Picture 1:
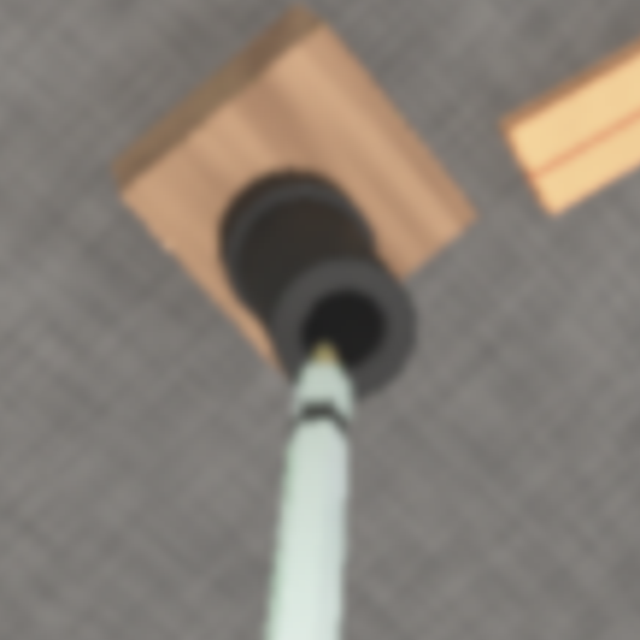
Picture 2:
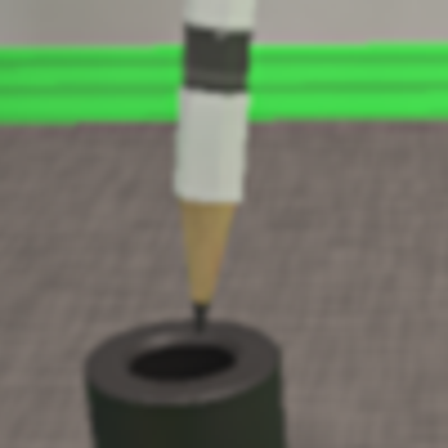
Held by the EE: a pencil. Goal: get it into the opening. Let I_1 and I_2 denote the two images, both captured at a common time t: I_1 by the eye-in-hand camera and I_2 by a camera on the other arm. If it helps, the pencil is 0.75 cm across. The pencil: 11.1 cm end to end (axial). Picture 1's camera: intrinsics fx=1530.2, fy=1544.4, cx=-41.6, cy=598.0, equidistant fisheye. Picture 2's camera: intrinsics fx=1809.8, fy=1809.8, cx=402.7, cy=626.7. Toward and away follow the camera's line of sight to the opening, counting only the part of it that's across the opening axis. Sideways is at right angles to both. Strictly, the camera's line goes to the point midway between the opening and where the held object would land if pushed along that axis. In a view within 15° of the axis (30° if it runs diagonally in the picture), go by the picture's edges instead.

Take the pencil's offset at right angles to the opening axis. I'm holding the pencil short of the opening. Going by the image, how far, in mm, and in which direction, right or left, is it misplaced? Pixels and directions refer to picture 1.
3.4 mm, left

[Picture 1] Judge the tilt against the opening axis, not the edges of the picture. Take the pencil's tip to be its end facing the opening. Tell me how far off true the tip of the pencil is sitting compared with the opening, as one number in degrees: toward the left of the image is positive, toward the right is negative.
-12.0°

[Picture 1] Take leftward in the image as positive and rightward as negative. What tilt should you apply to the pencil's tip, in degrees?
12.0°
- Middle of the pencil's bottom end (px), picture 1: [325, 343]
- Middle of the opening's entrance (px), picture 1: [345, 332]
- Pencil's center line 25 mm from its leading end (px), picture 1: [320, 417]
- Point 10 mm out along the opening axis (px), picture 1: [359, 357]
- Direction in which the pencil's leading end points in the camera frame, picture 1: [0.24, -0.53, 0.81]
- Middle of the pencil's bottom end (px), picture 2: [199, 333]
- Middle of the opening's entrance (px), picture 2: [181, 356]
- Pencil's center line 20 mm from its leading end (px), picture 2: [210, 152]
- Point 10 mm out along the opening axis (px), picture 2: [173, 272]
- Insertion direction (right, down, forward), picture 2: [0.03, 0.84, 0.54]
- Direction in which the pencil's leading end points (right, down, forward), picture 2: [-0.10, 0.92, 0.38]
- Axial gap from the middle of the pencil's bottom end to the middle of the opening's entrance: 1.5 mm
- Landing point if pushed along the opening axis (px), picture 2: [200, 345]
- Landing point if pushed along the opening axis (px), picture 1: [323, 339]
